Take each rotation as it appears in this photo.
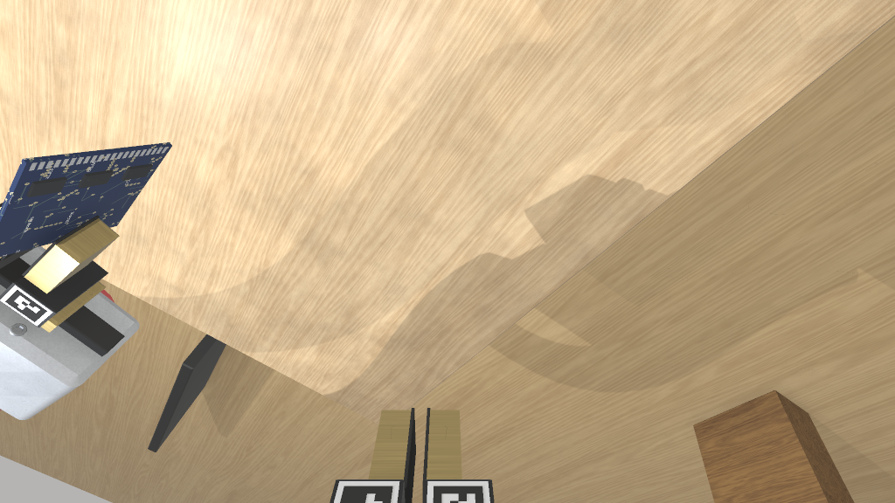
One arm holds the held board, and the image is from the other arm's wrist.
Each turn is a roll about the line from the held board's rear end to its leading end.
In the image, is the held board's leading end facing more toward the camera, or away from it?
toward
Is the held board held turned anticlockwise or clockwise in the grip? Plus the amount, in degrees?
clockwise, 18.4°
